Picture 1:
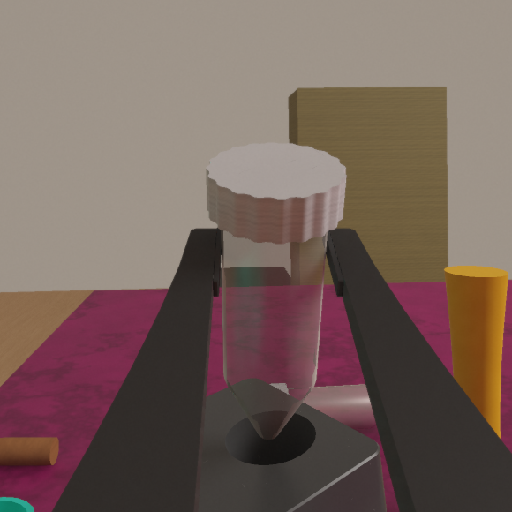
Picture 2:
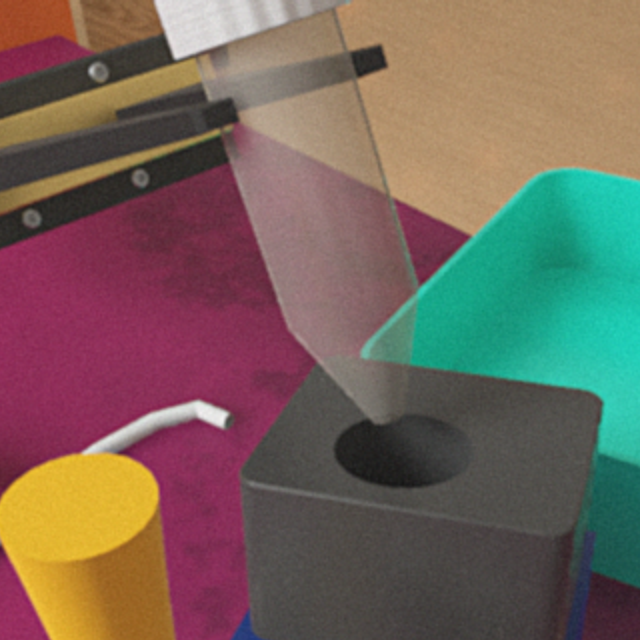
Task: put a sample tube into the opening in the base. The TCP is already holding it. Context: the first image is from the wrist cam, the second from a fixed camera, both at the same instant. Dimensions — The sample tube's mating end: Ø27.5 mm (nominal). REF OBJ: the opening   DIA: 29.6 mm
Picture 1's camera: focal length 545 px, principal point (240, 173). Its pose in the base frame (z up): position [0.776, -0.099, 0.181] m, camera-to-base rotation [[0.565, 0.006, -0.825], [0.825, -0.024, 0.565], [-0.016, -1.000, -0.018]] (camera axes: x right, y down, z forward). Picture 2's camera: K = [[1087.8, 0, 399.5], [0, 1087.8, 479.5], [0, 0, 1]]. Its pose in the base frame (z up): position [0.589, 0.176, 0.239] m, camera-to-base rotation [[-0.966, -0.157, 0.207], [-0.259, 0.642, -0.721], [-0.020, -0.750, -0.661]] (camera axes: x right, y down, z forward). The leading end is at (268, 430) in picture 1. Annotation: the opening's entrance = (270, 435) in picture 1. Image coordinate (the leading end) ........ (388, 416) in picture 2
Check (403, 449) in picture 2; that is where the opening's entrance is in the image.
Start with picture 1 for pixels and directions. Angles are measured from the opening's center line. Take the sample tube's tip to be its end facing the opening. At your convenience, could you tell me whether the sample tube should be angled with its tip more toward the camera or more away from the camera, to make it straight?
Toward

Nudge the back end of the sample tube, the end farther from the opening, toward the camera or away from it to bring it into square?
Away from it

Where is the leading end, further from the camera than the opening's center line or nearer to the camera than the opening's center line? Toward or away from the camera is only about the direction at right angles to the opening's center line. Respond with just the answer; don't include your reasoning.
Nearer

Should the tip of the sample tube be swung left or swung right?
It should be swung right.
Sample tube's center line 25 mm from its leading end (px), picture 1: (269, 369)
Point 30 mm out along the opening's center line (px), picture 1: (258, 347)
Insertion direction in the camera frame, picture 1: [0.13, 0.99, 0.10]
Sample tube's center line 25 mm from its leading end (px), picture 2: (352, 305)
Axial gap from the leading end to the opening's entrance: 5 mm
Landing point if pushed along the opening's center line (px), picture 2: (388, 438)
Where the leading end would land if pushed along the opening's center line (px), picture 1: (270, 446)

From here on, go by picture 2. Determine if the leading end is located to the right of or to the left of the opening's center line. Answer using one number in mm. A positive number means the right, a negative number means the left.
-3

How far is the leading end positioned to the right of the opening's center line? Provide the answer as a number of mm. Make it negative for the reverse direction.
-3
